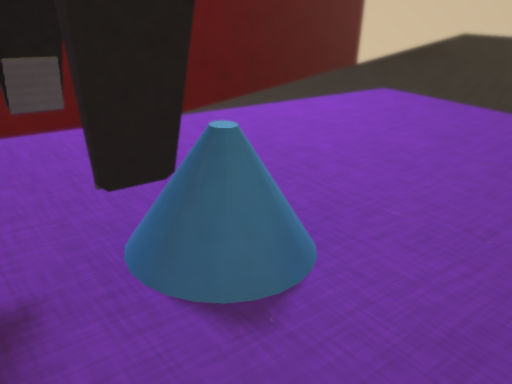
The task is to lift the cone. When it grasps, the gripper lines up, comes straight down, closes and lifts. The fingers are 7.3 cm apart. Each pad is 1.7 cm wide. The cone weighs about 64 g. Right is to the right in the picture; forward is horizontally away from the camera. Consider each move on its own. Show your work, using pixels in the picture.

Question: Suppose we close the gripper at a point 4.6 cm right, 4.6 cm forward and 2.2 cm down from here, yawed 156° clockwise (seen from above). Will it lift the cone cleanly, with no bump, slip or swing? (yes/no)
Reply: Open fingertips: (167, 147) and (332, 184)
Their height above the table: 2.6 cm
Way in: clear.
The fingers overlap it by 1.2 cm from their tips.
They meet a corner or a slope.
That's too steep for friction to hold.
Answer: no

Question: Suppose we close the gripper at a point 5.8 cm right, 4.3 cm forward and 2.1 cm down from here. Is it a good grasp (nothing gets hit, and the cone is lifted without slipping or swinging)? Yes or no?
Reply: Open fingertips: (220, 140) and (346, 197)
Their height above the table: 2.8 cm
Way in: clear.
The fingers overlap it by 0.3 cm from their tips.
They meet a corner or a slope.
That's too steep for friction to hold.
Answer: No
